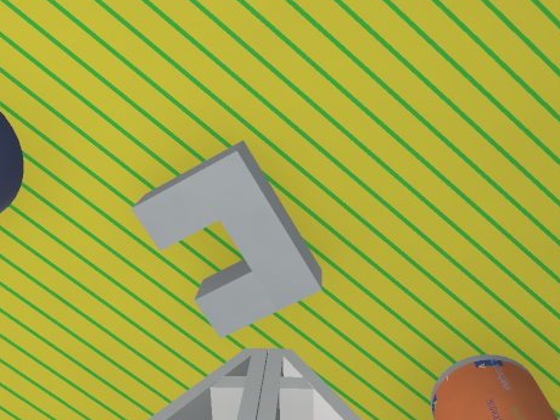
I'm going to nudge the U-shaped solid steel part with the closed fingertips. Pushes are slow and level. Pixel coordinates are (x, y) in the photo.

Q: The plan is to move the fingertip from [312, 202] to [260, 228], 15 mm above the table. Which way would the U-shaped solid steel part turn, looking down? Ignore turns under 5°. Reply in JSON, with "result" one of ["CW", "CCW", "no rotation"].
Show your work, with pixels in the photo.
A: In the photo, it goes mostly left.
The center of mass is at [237, 237].
The push's line passes through the center of mass.
Pushing left, through the center of mass, slides it with almost no turn.
Answer: {"result": "no rotation"}
